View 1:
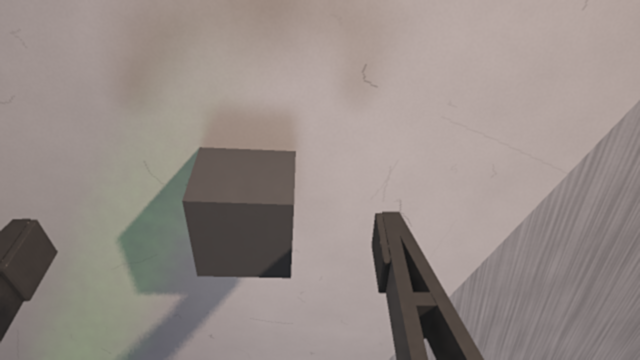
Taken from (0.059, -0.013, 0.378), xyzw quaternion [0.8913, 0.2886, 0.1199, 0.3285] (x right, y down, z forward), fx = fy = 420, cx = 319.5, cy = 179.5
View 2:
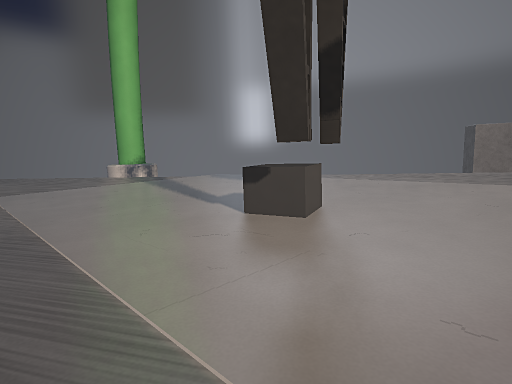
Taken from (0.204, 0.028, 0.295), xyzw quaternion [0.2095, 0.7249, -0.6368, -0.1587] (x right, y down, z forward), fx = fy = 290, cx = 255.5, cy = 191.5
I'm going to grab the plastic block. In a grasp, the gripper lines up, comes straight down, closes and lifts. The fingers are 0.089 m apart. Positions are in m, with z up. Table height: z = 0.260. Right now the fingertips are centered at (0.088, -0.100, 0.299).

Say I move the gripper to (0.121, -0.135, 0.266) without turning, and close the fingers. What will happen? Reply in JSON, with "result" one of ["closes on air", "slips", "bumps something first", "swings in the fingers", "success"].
{"result": "closes on air"}

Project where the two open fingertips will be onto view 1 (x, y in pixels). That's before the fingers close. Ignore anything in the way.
(149, 252) and (366, 248)

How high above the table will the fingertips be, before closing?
0.006 m

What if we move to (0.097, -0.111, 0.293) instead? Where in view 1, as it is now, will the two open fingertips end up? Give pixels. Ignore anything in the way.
(80, 253) and (369, 247)

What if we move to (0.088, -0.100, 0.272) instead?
(87, 173) and (363, 168)

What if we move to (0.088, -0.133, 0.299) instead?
(21, 293) and (303, 287)

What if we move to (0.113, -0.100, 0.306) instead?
(130, 288) and (440, 281)

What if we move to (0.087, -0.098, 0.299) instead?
(47, 231) and (374, 224)

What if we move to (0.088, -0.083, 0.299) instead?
(66, 198) and (416, 192)
